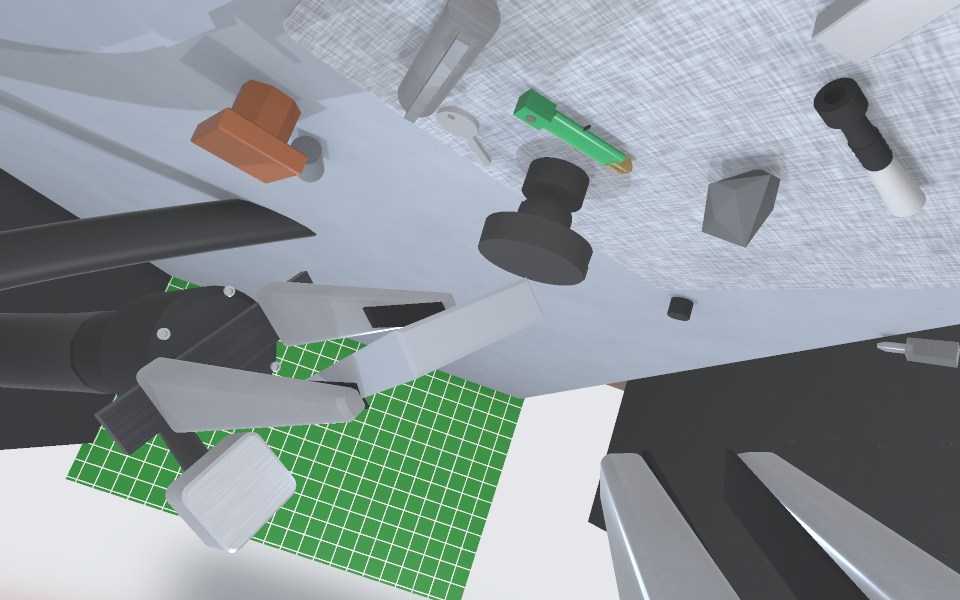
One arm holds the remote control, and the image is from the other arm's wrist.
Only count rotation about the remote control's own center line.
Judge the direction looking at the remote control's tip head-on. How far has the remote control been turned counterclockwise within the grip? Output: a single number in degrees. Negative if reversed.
-17.6

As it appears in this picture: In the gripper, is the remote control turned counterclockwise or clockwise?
Clockwise
